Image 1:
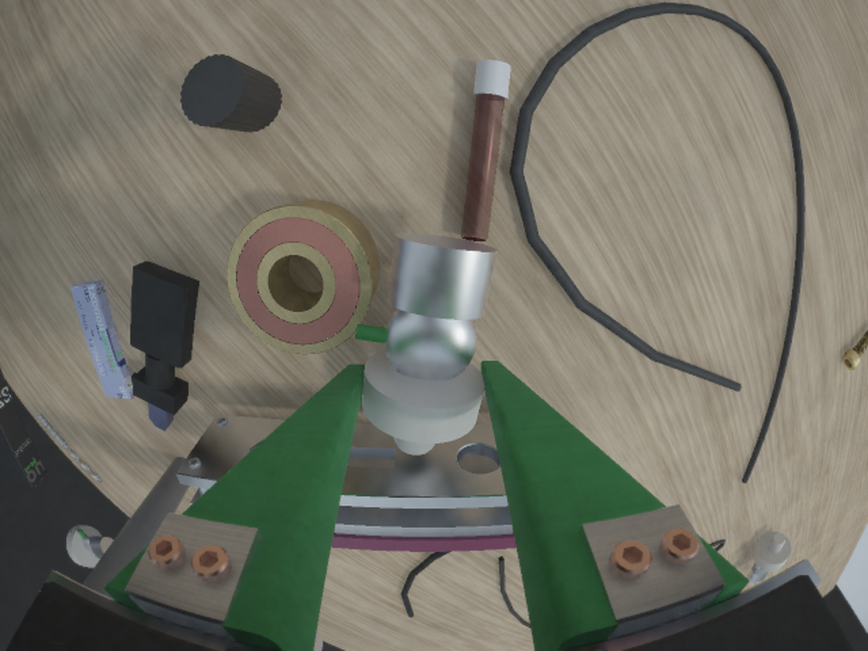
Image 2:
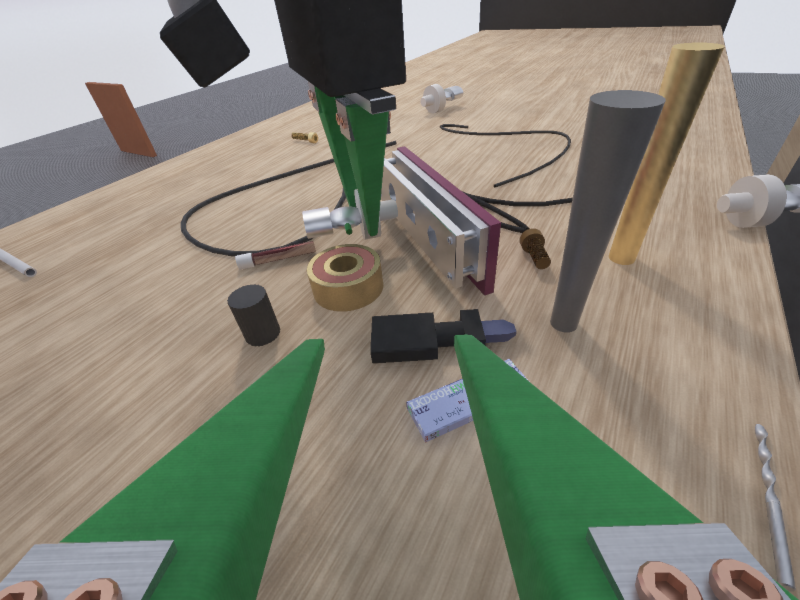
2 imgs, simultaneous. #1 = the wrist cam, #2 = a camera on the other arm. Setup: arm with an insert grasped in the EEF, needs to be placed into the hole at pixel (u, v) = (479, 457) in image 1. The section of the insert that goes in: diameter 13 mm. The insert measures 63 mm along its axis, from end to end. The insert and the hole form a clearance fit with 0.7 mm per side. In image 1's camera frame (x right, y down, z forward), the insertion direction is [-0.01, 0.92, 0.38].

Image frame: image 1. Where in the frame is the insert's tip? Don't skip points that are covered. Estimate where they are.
(414, 443)
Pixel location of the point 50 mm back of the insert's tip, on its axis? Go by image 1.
(438, 291)
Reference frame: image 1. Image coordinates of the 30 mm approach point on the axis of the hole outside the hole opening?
(487, 377)
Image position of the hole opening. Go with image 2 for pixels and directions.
(392, 193)
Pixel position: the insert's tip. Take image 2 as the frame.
(396, 208)
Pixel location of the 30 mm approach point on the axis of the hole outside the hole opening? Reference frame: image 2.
(353, 202)
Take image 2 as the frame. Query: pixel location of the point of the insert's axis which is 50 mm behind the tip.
(324, 221)
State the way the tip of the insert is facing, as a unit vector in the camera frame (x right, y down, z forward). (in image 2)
[0.97, -0.21, 0.13]
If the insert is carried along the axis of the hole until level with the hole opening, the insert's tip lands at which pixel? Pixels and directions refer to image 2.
(402, 206)
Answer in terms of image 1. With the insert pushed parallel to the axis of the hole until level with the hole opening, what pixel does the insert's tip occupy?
(414, 454)
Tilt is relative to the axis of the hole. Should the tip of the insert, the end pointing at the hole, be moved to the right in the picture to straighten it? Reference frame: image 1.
Yes
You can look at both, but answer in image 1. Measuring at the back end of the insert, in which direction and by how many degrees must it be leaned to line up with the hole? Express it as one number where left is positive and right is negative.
+8°
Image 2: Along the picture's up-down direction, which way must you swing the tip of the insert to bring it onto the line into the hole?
Upward
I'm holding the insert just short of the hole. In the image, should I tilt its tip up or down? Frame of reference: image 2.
Up
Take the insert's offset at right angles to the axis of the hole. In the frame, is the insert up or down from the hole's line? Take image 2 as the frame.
It's down from the line in the frame.
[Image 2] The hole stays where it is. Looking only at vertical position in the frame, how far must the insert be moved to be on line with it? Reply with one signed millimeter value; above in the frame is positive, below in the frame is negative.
+11 mm
